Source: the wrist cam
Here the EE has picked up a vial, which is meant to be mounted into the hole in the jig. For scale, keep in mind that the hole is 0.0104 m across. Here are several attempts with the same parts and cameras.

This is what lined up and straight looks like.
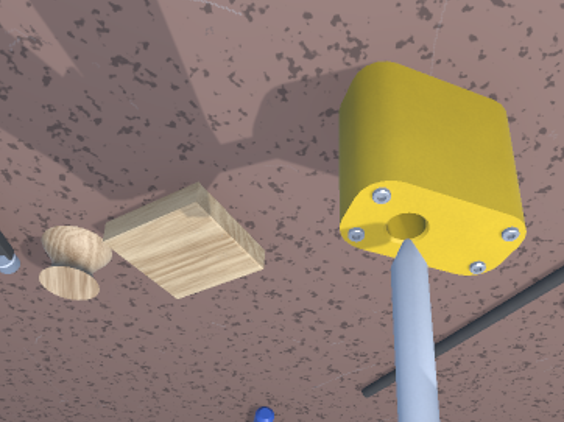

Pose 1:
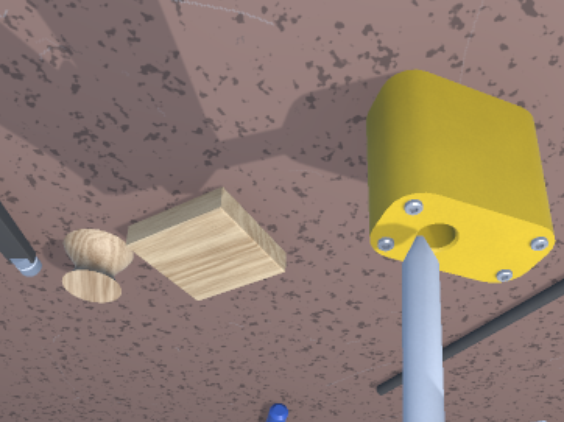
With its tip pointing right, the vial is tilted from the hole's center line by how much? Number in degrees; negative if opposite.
+2.2

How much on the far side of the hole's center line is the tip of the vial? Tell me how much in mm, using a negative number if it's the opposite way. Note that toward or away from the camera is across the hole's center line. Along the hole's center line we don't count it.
-4.2
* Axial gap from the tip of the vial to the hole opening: 2.7 mm

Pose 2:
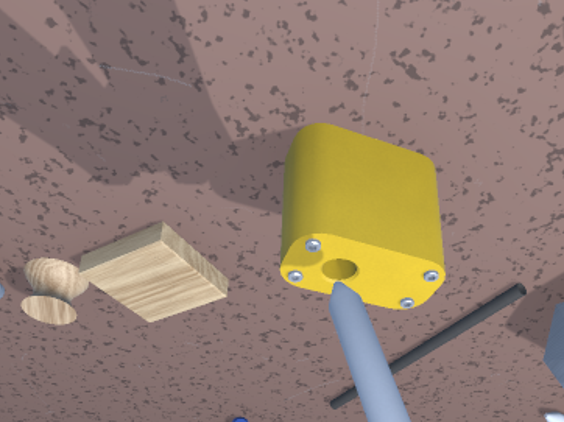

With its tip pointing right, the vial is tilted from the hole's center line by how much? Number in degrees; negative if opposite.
-14.0

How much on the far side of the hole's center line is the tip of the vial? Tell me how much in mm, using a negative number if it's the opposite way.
-8.4
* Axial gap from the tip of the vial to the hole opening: 10.6 mm

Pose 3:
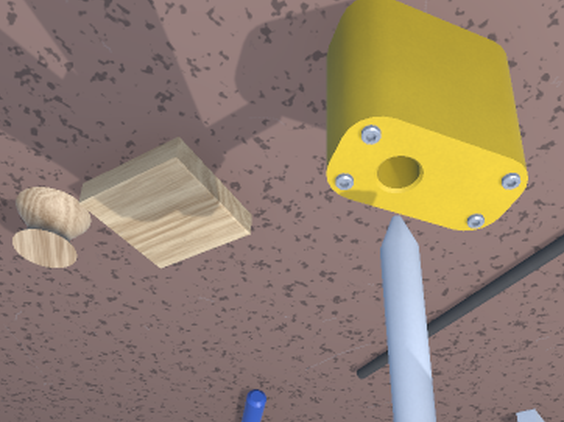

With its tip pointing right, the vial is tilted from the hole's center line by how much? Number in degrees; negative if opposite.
-1.7

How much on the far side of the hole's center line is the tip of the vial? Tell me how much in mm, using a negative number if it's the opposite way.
+4.6
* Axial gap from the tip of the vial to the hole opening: 9.1 mm

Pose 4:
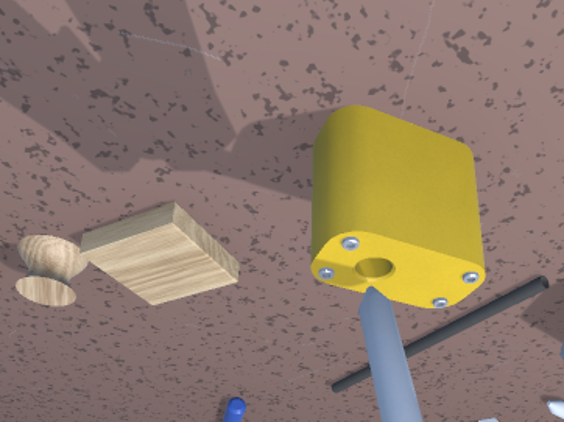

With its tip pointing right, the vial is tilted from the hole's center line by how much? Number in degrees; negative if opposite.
-7.9

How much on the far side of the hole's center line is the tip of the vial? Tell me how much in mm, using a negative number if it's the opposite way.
+4.9
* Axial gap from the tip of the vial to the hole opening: 3.1 mm

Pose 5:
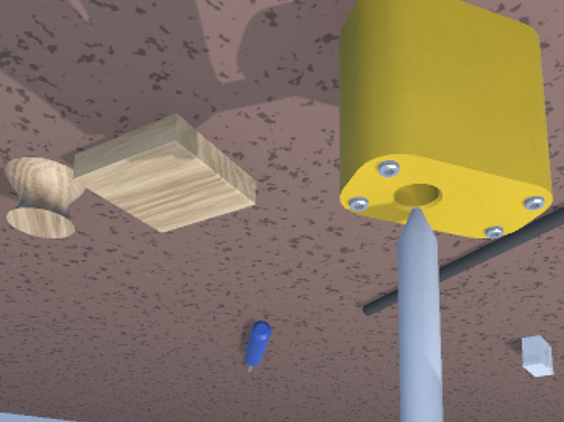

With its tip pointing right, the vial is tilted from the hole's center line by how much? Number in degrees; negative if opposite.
+0.4

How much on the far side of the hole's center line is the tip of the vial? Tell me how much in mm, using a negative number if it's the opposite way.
+5.2
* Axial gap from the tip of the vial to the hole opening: 0.2 mm

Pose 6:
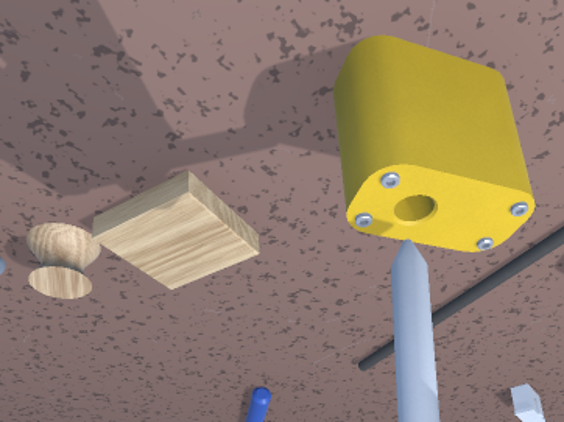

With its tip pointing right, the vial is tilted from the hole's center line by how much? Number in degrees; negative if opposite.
+3.9

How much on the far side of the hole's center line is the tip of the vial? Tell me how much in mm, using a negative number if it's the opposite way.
+3.6
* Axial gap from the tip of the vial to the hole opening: 6.3 mm

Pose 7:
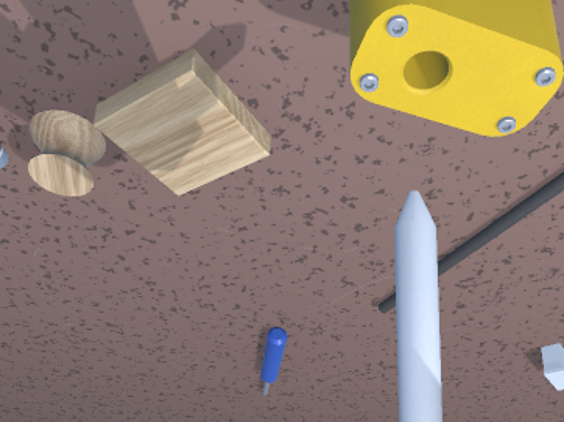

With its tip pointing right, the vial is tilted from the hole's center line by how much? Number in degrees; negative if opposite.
+2.0

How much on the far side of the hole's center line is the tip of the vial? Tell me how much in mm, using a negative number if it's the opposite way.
+5.1
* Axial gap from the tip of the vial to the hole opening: 28.8 mm
